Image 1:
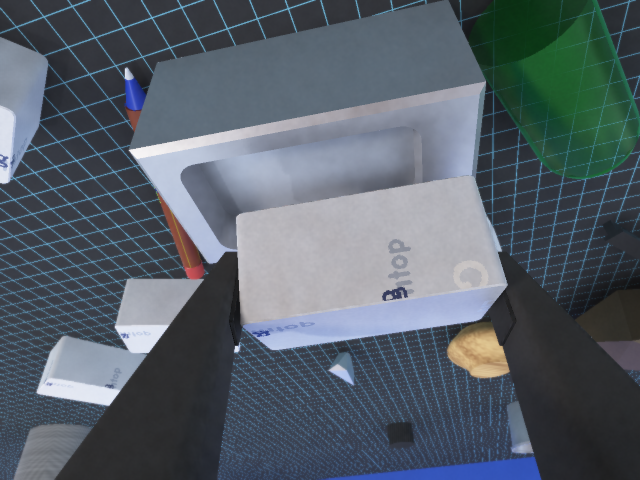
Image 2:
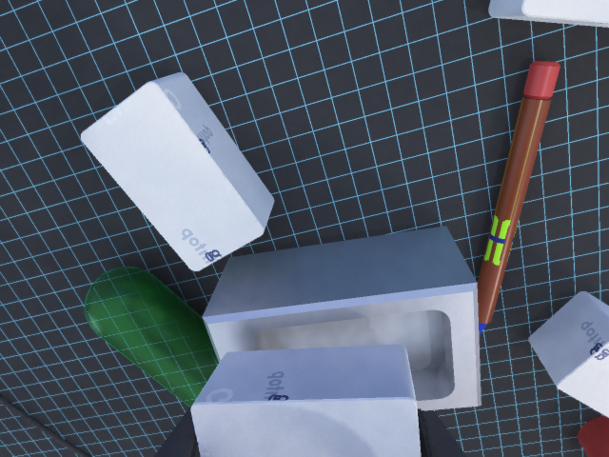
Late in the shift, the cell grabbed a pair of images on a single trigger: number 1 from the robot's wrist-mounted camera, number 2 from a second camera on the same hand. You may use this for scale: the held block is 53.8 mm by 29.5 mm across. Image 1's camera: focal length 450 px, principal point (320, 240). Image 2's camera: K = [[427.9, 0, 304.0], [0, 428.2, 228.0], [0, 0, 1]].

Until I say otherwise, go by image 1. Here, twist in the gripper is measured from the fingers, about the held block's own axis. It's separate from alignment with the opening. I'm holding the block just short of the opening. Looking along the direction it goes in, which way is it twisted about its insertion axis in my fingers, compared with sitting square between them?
Counterclockwise

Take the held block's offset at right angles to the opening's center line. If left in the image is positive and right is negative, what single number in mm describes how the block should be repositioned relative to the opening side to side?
+12 mm

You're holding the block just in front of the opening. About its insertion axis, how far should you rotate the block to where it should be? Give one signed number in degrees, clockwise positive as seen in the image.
-3°

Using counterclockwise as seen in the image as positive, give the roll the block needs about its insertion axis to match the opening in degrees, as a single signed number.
3

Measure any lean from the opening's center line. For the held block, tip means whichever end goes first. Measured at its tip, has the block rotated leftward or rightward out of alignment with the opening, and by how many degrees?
Leftward, 3°

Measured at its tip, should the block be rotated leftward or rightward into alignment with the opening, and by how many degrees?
Rightward, 3°

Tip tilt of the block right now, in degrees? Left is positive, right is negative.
+3°

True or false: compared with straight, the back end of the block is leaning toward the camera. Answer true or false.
false

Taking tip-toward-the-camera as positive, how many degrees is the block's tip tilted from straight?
13 degrees

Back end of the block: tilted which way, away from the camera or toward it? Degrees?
Away from the camera, 13°

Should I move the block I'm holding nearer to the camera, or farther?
I should move it farther.

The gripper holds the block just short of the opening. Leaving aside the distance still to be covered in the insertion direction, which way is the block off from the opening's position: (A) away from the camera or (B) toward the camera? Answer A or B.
B
